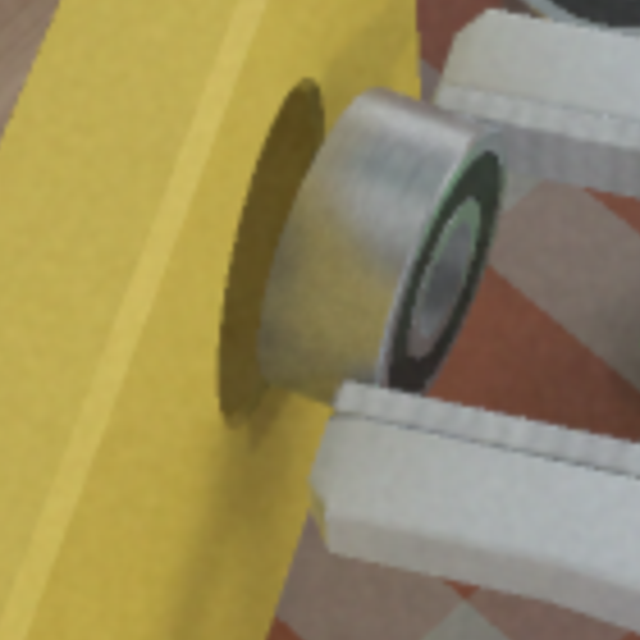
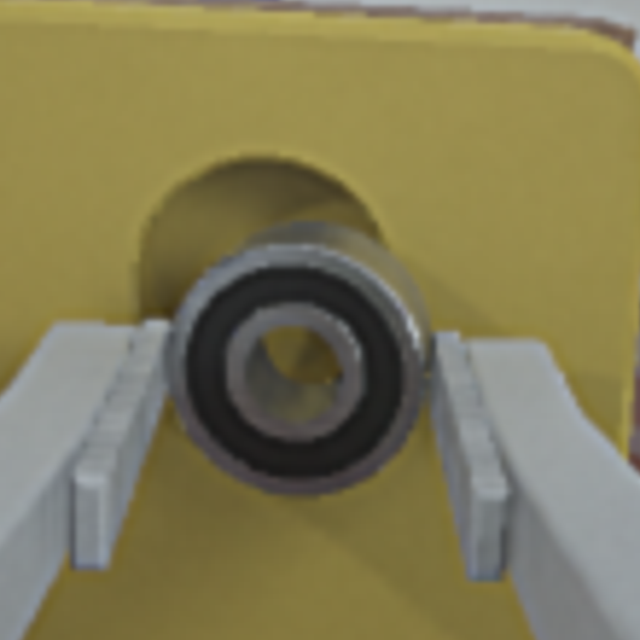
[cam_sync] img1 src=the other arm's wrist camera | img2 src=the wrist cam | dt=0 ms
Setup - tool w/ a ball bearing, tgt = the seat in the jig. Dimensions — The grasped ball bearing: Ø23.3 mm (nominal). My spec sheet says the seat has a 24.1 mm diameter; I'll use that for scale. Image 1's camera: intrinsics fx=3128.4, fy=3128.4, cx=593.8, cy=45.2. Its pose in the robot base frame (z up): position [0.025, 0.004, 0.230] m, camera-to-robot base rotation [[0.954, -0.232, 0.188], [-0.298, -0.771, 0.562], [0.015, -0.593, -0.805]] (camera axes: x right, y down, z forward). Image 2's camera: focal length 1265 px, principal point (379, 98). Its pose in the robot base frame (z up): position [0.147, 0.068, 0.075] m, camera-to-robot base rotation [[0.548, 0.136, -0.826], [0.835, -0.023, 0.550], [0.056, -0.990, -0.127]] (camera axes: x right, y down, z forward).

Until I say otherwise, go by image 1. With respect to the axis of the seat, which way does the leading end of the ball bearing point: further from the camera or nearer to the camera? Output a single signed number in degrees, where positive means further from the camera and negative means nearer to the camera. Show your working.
If it were straight, the ball bearing would be seen about 79° from end-on
It's seen about 74° from end-on
Its rear end leans 79 - 74 = 5° nearer to the camera, so its leading end points further from the camera
Answer: 5
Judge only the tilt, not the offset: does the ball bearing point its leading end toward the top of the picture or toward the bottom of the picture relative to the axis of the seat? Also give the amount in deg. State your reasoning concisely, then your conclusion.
Leading end at (329, 236)
10 mm back along its center line: (453, 282)
If it were straight, that would be at (461, 264)
The difference has a component of 19.1 px toward the bottom of the picture
At about 13.77 px/mm, that's 19.1 / 13.77 = 1.4 mm
Its rear end leans asin(1.4 / 10) = 8° that way, so its leading end points toward the top of the picture
Answer: 8° up
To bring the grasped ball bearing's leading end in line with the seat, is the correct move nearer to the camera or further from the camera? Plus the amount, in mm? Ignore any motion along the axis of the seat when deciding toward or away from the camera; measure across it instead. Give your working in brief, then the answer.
Image 1: leading end at (329, 236), seat at (273, 252)
Image 2: leading end at (311, 340), seat at (260, 284)
Let g be the gap along the axis, d the offset away from image 1's camera, and s the offset downward in image 1
s ≈ -2.0 mm
In image 1 it looks 3.8 mm out along the axis: 0.98 g + 0.21 d = 3.8
In image 2 it looks 4.4 mm out along the axis: 0.28 g + 0.75 d + 0.6 s = 4.4
Solving: g = 2.5 mm, d = 6.5 mm
Answer: 6.5 mm nearer
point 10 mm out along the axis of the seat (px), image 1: (408, 281)
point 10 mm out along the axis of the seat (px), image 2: (255, 315)
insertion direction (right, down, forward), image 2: [-0.04, -0.13, 0.99]
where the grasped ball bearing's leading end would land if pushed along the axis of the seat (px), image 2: (311, 332)
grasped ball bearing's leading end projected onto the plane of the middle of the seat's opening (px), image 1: (297, 229)
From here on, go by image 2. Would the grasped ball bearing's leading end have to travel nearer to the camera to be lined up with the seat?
yes
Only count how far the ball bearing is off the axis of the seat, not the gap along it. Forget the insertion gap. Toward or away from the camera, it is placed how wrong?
Too far away from the camera
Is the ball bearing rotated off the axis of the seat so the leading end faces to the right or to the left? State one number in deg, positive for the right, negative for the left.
9
